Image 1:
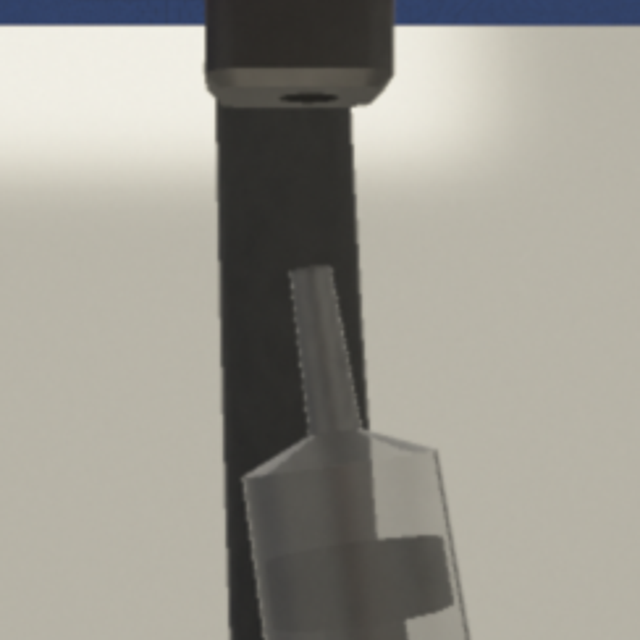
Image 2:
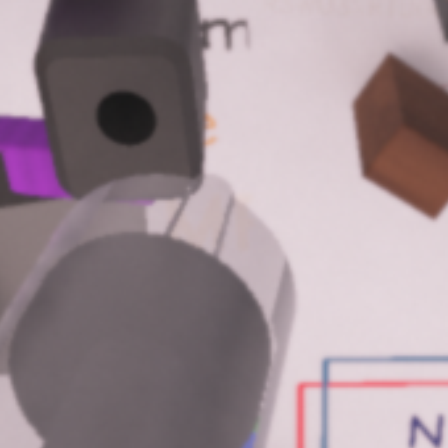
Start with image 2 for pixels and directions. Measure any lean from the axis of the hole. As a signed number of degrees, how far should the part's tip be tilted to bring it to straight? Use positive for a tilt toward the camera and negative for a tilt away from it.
+6°

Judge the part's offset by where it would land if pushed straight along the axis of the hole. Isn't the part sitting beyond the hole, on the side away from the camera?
No

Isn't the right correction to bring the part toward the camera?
No

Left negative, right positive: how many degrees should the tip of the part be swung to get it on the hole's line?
-9°

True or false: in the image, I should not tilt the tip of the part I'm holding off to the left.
False

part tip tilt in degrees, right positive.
9

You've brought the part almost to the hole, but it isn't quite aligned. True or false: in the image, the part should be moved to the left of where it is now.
True

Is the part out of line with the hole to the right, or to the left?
right
